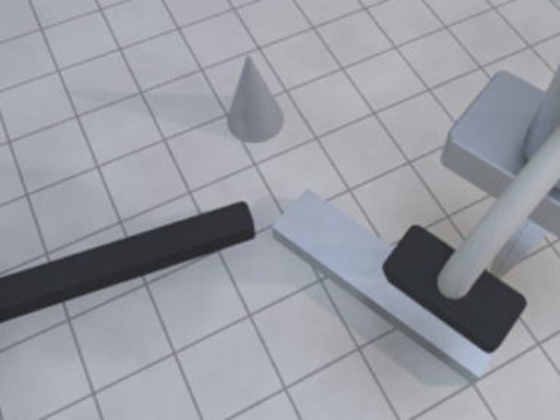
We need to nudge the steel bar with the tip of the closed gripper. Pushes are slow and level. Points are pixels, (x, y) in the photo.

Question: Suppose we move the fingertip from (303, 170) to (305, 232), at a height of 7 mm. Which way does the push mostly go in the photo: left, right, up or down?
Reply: down

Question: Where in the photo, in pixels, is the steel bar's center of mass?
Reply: (385, 280)

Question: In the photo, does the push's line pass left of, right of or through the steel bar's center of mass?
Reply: Left of it

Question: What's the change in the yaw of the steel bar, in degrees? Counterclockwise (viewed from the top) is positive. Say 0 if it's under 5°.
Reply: 12
